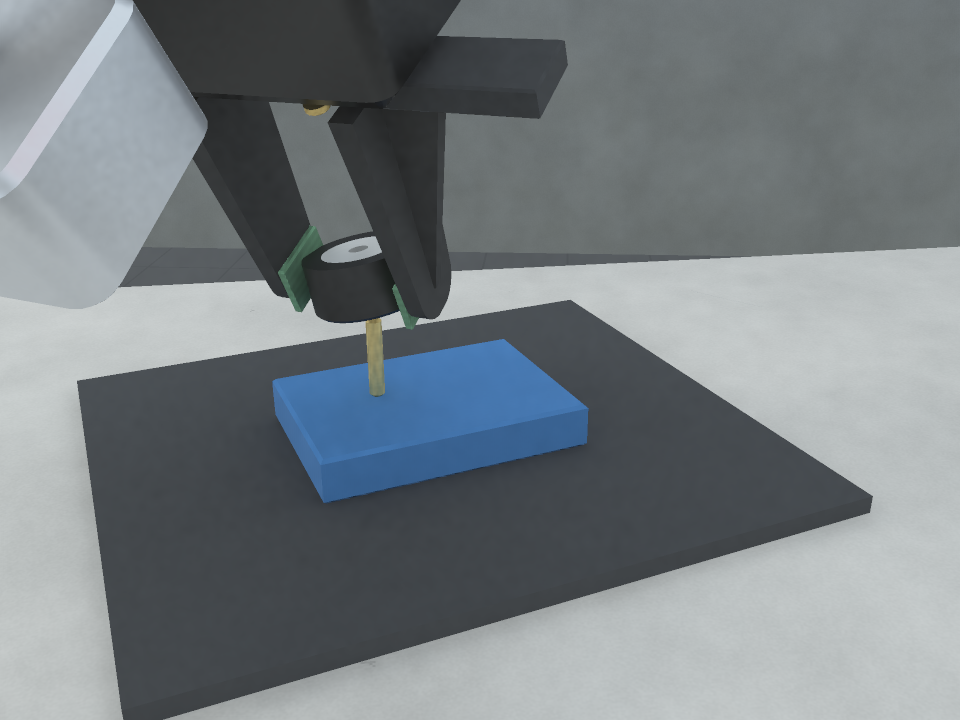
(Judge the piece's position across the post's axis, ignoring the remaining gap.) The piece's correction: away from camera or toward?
Away from the camera.
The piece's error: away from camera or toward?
Toward the camera.
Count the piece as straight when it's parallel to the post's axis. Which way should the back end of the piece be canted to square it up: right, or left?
It should be canted right.
